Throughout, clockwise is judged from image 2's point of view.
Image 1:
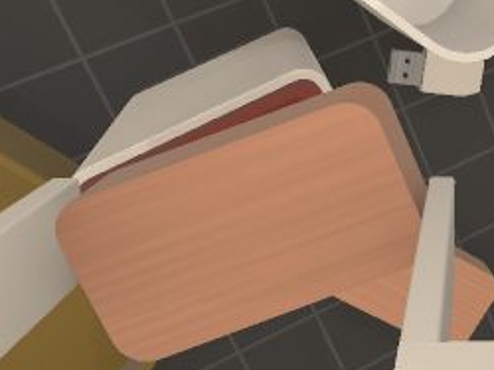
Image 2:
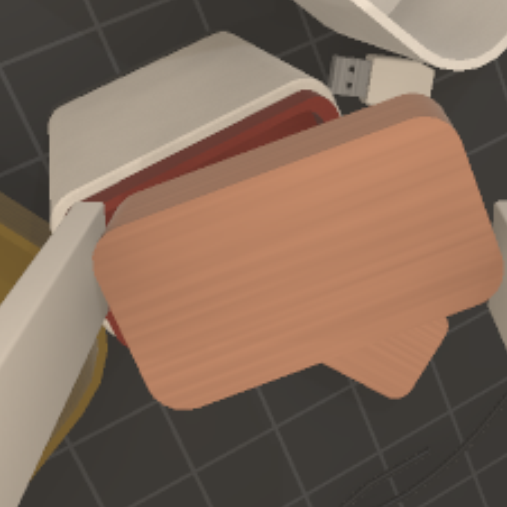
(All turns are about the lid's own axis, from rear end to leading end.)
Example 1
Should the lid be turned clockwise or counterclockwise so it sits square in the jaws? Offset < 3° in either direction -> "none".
clockwise
